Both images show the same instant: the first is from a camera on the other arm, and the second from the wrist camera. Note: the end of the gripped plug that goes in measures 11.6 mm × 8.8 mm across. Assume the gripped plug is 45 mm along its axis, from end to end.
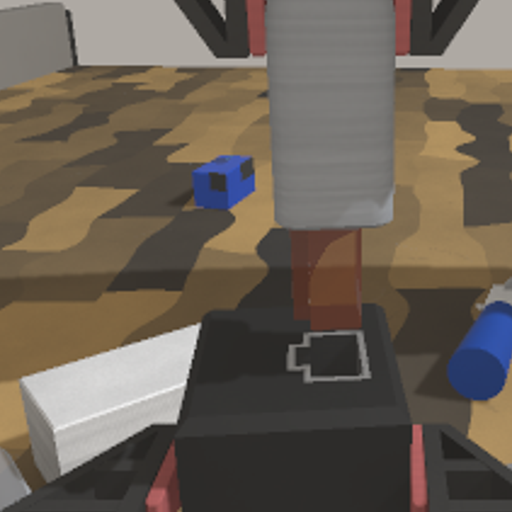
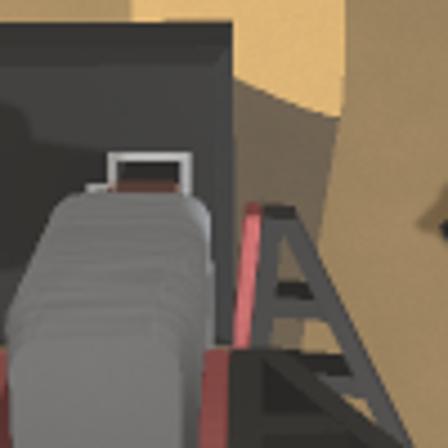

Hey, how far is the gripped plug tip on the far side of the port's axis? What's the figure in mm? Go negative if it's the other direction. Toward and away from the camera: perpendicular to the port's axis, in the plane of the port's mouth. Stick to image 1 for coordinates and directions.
0.0
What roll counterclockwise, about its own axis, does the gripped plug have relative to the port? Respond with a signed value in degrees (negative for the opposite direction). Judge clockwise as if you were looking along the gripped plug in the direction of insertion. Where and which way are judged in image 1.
0
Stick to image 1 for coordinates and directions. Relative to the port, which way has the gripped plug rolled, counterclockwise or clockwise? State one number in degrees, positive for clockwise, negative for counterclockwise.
0
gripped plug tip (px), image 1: (334, 311)
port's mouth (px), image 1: (335, 354)
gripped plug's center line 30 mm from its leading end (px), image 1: (329, 90)
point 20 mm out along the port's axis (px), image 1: (332, 219)
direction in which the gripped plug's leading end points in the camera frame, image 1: [0.00, 0.93, 0.37]
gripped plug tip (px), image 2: (145, 235)
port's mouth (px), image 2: (149, 214)
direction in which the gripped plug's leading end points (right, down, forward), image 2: [0.01, -0.19, 0.98]
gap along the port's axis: 6.8 mm
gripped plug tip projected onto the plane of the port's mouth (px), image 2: (149, 214)
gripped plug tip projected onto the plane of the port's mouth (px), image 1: (335, 354)
